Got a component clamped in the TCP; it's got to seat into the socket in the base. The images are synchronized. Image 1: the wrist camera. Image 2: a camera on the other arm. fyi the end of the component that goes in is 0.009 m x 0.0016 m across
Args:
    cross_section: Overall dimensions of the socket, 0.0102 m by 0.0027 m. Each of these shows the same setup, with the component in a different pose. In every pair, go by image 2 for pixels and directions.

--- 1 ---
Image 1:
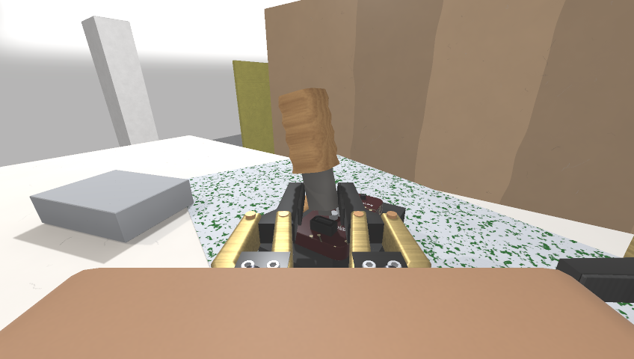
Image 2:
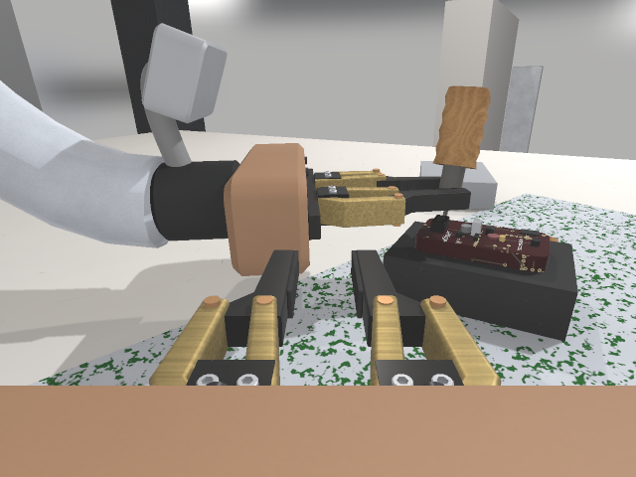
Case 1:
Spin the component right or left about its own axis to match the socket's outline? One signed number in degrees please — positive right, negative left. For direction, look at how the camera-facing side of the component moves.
-2
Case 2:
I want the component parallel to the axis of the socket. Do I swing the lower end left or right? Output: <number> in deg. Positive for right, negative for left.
5
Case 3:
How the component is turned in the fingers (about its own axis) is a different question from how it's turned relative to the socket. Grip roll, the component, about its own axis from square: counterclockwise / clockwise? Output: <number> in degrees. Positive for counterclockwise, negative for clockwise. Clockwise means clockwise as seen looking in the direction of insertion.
-31
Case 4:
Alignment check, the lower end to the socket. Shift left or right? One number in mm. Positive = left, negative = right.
2.5

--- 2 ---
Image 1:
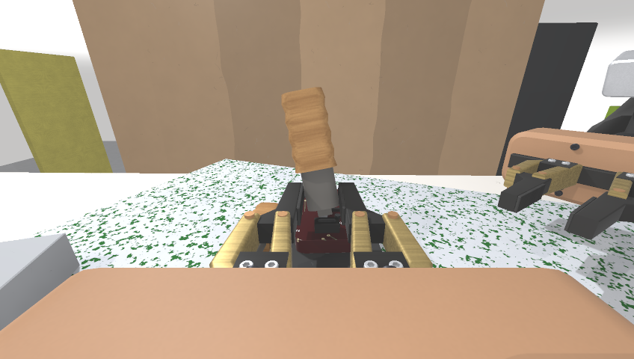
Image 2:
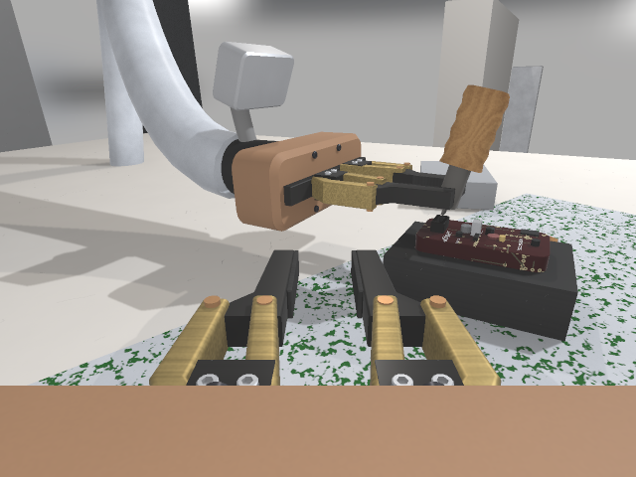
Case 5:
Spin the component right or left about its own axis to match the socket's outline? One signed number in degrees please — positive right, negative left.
0
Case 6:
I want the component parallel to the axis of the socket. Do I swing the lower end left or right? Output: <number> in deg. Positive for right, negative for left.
14
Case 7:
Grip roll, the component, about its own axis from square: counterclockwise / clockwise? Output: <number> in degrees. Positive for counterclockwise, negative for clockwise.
1
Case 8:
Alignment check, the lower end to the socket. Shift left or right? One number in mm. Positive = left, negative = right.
1.3

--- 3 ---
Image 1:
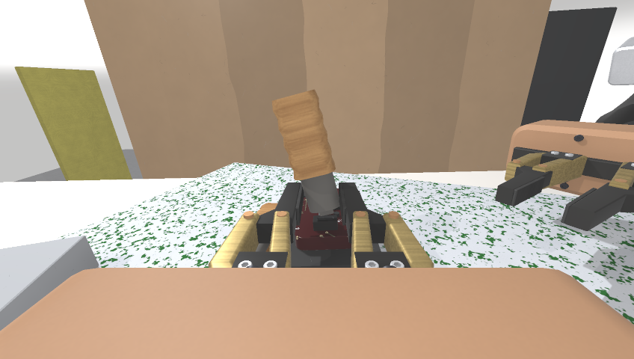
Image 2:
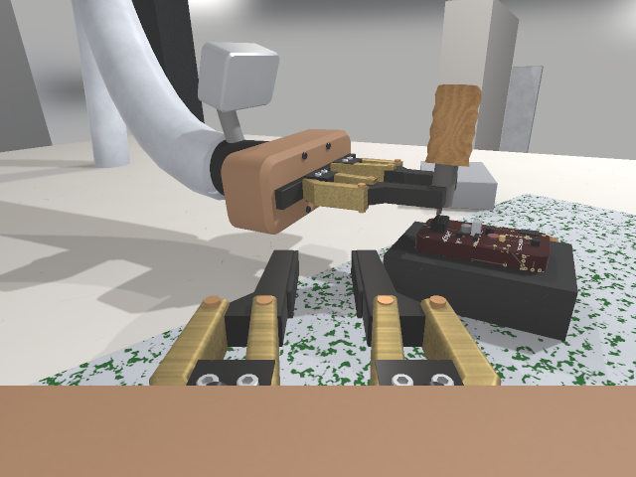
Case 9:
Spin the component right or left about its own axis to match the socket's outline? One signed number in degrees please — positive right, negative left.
0
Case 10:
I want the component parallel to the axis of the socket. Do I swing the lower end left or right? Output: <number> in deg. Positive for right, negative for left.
4
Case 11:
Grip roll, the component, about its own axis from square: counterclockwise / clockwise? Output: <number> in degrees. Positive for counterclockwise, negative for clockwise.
0
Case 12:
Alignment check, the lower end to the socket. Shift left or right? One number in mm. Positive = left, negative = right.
-1.3
